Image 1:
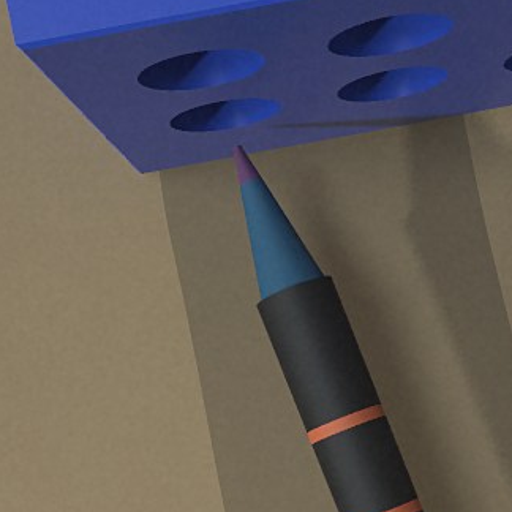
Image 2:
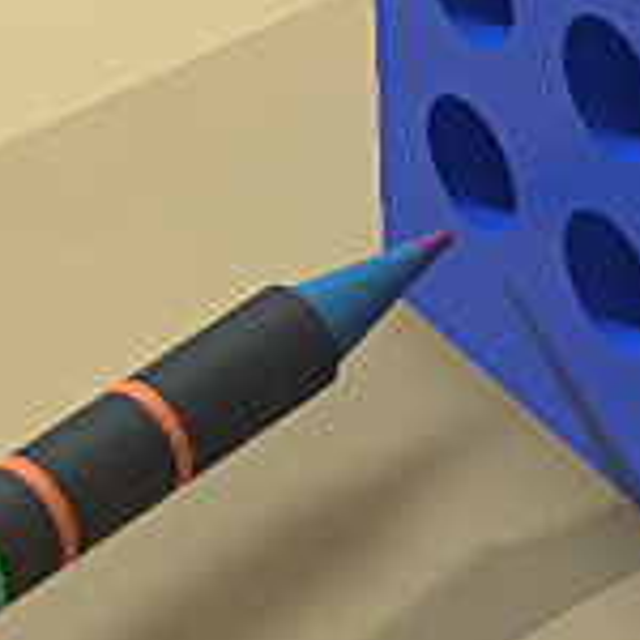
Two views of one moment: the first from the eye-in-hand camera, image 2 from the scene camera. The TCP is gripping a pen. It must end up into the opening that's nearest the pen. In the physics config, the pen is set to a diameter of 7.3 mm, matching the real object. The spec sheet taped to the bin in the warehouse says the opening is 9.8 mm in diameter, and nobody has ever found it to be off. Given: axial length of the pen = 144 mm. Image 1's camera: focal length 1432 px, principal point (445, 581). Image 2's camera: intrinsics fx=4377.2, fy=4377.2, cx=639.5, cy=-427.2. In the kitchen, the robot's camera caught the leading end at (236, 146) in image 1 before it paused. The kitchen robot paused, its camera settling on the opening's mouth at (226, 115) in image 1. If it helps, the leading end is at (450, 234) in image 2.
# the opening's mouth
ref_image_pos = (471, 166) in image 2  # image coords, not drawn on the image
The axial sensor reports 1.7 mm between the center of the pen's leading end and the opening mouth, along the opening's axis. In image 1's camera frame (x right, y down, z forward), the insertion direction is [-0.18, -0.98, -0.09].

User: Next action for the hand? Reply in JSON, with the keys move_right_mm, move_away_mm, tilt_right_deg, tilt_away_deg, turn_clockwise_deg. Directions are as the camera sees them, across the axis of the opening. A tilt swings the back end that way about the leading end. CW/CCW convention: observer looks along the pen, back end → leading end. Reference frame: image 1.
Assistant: {"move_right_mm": -0.4, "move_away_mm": -4.6, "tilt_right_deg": -11, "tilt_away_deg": 2, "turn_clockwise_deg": 0}
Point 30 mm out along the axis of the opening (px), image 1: (292, 456)
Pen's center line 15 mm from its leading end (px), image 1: (298, 303)
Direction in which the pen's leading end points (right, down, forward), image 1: [-0.36, -0.93, -0.08]
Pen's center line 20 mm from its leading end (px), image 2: (225, 385)
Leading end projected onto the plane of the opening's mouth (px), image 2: (472, 224)
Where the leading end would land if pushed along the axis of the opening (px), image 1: (233, 127)
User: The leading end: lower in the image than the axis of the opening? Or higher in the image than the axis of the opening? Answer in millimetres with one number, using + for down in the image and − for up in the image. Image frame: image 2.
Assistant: 3.4
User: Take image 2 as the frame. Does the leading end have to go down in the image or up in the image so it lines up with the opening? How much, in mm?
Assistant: Up, 3.4 mm
